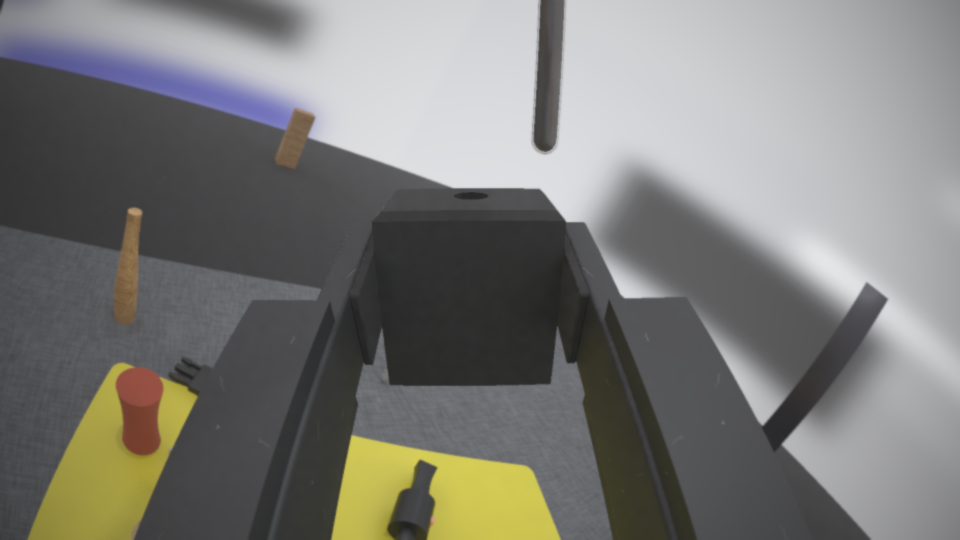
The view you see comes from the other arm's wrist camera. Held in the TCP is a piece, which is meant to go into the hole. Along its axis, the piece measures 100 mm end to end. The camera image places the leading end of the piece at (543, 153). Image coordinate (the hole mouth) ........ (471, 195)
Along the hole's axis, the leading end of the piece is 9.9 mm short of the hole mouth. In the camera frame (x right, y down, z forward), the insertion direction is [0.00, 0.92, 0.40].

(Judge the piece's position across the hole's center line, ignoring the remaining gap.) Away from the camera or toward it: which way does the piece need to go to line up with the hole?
toward
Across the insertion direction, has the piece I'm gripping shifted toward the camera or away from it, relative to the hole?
It has shifted away from the camera.
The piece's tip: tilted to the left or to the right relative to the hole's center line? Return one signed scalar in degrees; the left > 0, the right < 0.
2
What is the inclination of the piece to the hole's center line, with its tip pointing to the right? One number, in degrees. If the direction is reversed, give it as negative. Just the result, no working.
-2
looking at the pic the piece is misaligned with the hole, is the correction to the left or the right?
to the left
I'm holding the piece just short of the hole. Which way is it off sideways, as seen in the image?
Right.
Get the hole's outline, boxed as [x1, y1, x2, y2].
[453, 192, 488, 199]
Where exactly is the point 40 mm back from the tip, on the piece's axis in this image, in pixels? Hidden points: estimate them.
(551, 32)
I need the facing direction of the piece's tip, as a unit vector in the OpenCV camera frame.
[-0.04, 0.91, 0.41]
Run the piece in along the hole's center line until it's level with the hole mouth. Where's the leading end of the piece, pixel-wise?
(542, 183)
